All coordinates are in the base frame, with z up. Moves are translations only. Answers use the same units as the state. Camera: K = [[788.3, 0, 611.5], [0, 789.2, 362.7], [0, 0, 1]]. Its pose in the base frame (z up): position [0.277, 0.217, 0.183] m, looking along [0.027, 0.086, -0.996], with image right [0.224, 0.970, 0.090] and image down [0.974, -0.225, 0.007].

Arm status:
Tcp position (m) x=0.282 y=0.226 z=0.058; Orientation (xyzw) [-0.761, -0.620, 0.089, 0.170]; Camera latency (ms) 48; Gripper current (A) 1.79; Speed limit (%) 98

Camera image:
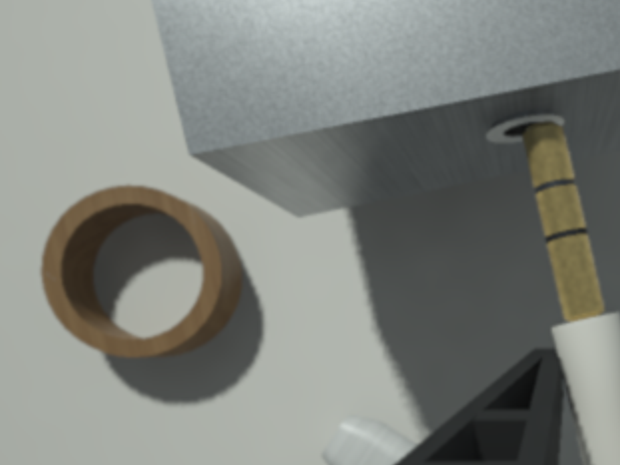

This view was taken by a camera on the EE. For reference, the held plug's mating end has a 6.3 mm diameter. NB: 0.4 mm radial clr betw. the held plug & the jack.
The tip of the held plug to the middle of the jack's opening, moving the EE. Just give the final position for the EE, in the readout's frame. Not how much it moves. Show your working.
Now at x=0.282 y=0.226 z=0.058
Move by x=-0.002 y=-0.002 z=-0.006
x: 0.282 - 0.002 = 0.280
y: 0.226 - 0.002 = 0.224
z: 0.058 - 0.006 = 0.052
=> x=0.280 y=0.224 z=0.052
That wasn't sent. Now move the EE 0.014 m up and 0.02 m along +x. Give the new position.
x=0.302 y=0.226 z=0.072
